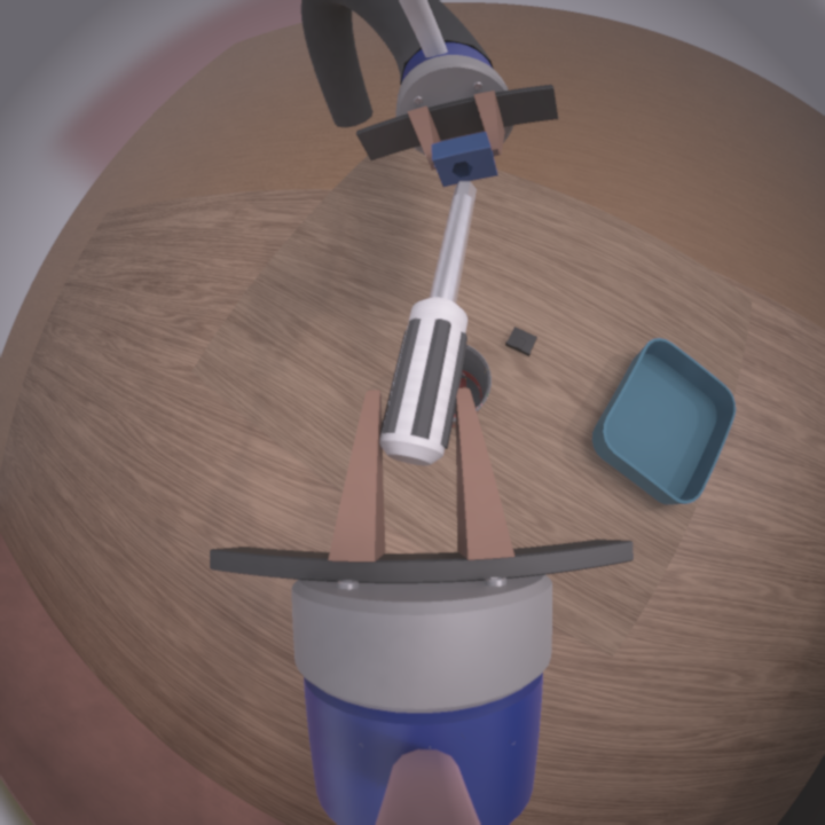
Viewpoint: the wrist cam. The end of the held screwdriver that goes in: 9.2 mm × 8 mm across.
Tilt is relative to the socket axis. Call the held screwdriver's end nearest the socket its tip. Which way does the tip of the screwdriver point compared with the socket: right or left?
Right
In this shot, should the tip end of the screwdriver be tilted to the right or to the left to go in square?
It should be tilted to the left.
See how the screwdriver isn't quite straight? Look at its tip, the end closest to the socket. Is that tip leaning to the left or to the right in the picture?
Right
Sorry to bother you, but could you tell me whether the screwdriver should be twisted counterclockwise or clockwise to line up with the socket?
Counterclockwise
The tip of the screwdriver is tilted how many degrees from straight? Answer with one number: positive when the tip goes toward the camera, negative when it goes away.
+1.9°
